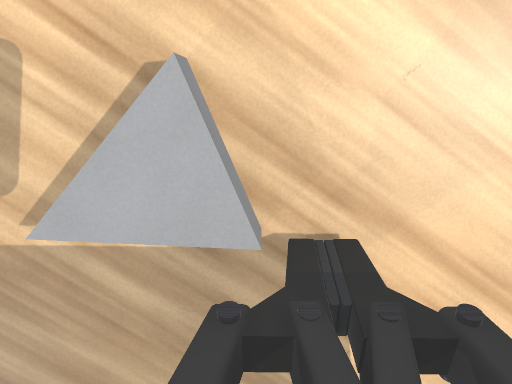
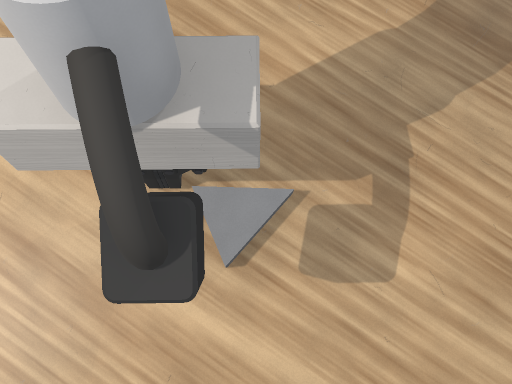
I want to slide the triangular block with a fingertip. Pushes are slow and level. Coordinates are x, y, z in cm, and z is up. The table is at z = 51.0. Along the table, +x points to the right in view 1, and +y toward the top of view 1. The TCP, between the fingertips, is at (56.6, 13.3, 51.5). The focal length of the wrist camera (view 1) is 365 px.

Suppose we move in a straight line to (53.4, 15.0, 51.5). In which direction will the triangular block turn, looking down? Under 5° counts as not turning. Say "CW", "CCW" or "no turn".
CW
